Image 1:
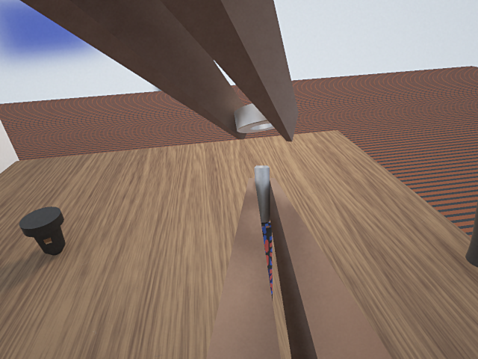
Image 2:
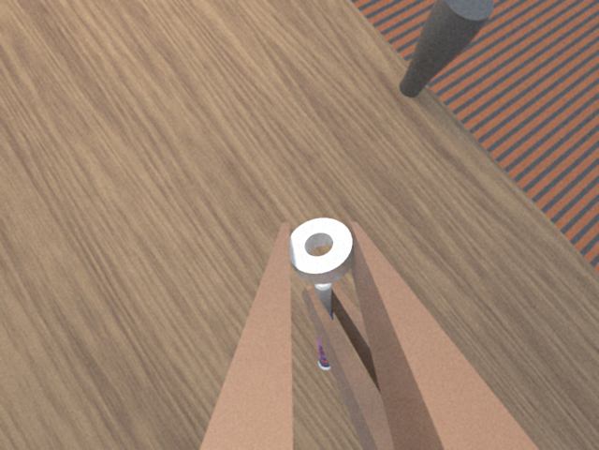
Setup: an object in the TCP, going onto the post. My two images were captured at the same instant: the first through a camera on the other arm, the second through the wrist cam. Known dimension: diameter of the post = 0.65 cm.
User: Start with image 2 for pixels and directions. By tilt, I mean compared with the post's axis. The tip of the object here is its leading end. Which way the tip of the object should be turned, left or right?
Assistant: It should be turned to the left.
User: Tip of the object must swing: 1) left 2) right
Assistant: 1
